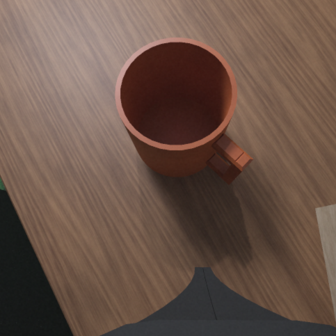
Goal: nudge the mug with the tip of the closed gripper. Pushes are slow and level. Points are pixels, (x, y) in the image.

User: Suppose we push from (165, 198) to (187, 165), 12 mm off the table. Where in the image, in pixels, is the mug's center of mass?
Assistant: (181, 125)

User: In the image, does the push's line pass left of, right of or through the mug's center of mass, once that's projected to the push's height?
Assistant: Right of it

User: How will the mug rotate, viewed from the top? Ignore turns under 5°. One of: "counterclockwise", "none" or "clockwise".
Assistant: counterclockwise
